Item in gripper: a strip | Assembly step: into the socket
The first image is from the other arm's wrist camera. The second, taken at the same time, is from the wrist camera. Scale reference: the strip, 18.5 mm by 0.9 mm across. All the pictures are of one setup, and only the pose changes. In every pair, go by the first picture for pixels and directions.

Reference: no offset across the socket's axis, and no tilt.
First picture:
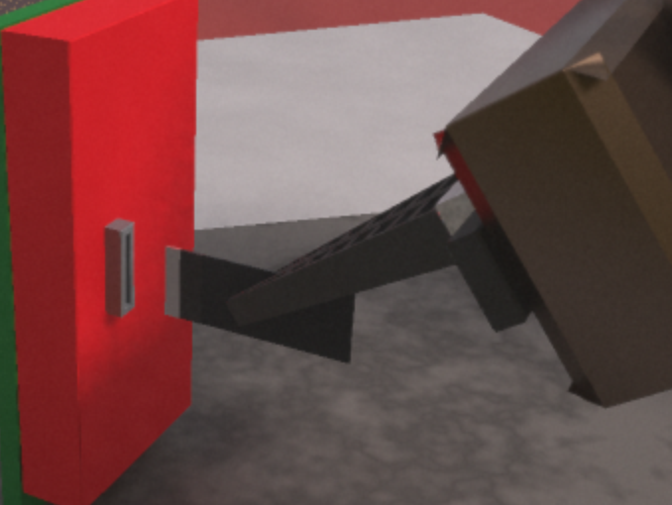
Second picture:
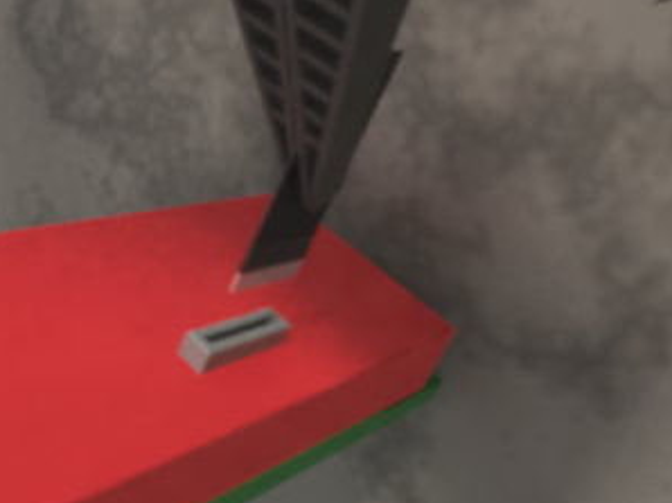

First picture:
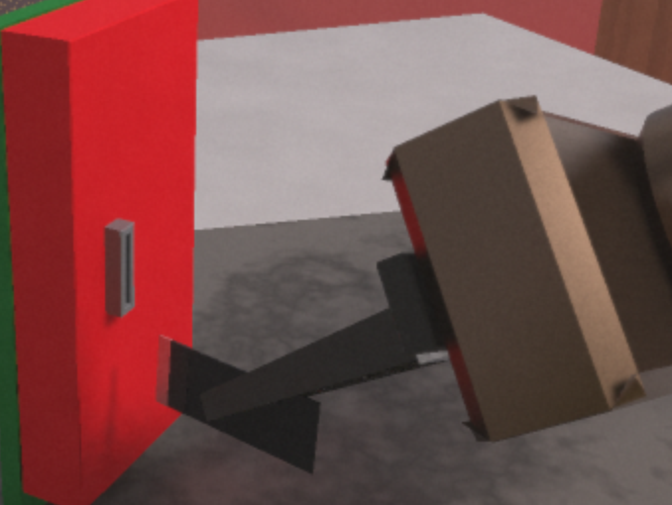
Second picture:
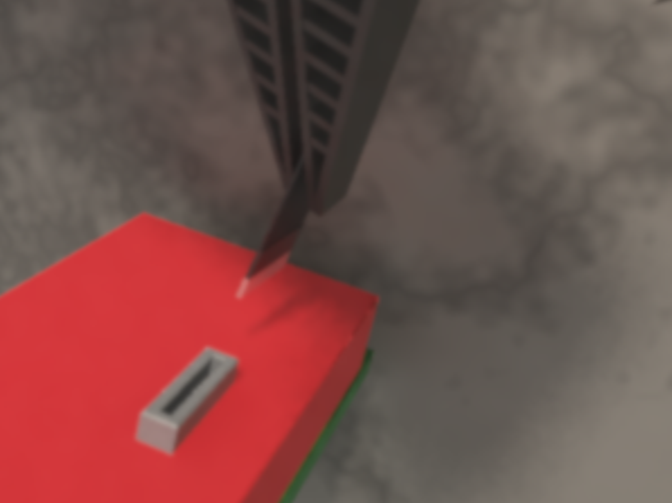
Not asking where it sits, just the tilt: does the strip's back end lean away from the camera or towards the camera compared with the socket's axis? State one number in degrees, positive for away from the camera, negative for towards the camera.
-10
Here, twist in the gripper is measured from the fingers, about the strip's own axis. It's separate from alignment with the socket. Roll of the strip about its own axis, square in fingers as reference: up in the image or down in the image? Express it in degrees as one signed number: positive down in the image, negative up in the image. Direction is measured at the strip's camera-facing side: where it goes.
15
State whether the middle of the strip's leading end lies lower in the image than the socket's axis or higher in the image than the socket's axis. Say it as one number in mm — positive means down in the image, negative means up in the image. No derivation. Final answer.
21.5
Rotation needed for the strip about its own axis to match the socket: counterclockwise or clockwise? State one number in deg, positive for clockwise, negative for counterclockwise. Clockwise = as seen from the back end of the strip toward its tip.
-4
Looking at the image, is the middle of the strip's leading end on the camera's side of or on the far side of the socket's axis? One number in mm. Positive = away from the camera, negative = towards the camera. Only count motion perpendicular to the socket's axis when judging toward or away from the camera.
13.6
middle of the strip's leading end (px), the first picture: (158, 368)
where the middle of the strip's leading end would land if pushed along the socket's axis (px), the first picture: (129, 359)

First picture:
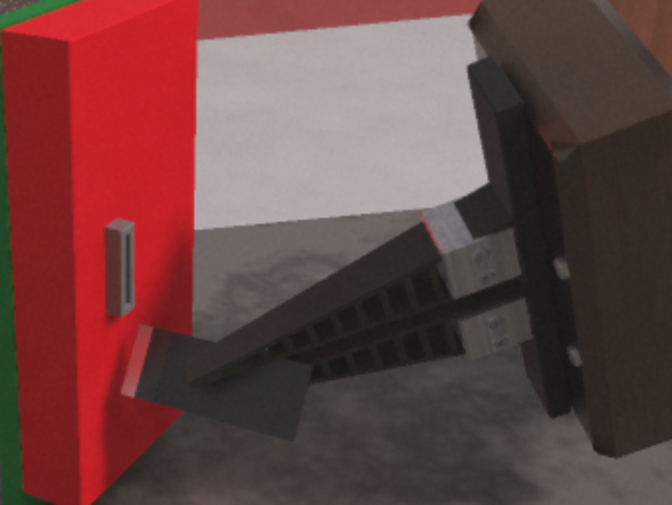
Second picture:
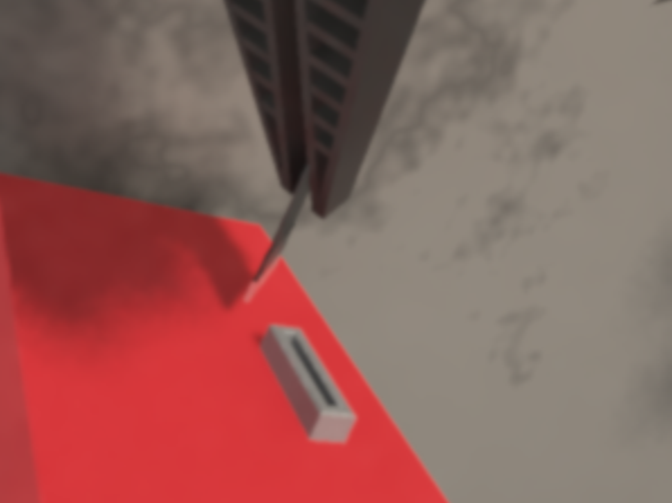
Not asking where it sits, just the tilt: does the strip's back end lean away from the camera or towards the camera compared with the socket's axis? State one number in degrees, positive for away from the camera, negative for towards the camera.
-3
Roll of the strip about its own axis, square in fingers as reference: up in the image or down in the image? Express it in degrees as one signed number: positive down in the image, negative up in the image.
25
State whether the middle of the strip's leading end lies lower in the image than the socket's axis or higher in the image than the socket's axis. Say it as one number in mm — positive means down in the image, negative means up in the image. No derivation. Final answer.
21.3
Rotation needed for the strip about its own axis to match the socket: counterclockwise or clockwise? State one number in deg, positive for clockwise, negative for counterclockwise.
-35
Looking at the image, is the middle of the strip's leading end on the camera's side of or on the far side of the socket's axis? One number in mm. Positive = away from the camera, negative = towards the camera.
13.6
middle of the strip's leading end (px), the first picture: (131, 358)
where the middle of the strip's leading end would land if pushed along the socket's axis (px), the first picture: (129, 358)
